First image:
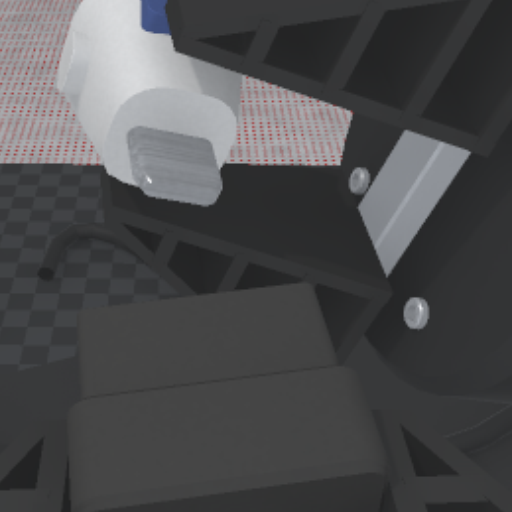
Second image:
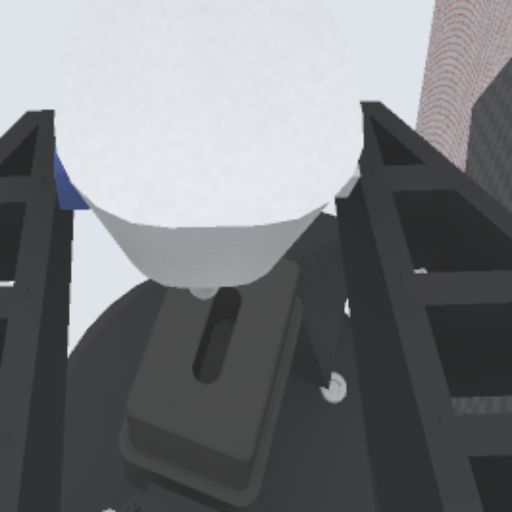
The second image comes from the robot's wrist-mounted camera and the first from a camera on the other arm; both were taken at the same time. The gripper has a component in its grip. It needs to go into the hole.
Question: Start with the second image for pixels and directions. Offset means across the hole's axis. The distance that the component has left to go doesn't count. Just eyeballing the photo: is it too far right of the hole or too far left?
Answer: It's too far left.

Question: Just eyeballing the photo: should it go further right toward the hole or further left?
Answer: It should go further right.

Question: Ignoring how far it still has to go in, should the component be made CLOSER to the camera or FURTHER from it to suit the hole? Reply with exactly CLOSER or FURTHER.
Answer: FURTHER

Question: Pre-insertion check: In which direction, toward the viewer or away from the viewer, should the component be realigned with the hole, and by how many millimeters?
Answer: Away from the viewer, 0.7 mm

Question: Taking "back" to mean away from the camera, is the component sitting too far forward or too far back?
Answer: too far forward

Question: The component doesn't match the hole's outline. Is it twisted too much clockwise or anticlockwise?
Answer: anticlockwise

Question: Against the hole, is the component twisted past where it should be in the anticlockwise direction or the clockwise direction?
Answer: anticlockwise
